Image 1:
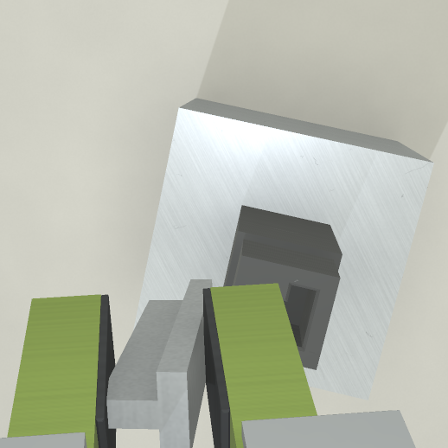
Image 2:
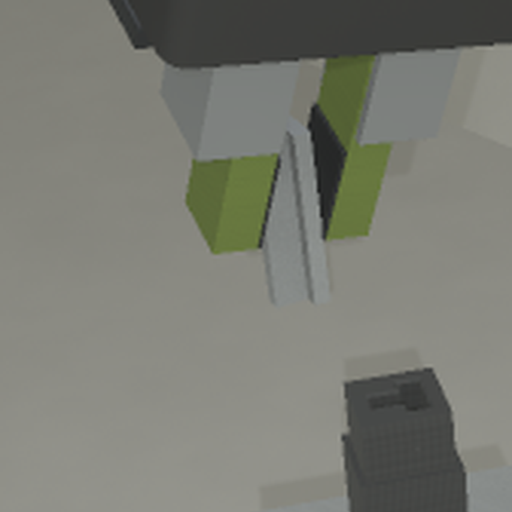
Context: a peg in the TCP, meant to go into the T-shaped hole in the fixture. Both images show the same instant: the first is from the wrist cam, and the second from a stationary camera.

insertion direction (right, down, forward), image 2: [0.03, 0.84, 0.54]
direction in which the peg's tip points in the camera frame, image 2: [0.04, 0.84, 0.54]
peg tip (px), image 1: (181, 310)
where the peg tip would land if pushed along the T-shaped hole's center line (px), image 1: (194, 269)
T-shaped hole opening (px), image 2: (397, 397)

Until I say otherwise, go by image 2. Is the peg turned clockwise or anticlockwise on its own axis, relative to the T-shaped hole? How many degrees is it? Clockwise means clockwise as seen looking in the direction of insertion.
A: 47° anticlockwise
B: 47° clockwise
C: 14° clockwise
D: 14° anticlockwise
D
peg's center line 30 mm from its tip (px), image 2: (283, 199)

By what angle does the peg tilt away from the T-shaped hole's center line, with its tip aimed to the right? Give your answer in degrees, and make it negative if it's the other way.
+1
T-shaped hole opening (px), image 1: (279, 313)
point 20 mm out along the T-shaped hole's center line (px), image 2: (391, 335)
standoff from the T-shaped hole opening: 32.9 mm
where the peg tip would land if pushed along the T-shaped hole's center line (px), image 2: (308, 400)
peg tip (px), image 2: (296, 297)

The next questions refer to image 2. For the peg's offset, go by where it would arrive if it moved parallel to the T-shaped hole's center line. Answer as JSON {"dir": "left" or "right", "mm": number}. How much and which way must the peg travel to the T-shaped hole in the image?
{"dir": "right", "mm": 25.0}

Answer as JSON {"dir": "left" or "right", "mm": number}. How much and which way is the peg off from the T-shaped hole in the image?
{"dir": "left", "mm": 25.0}
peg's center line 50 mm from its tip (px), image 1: (143, 413)

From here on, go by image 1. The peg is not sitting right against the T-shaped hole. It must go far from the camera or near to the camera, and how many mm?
Far from the camera, by 9.0 mm.

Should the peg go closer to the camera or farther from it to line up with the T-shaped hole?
Farther
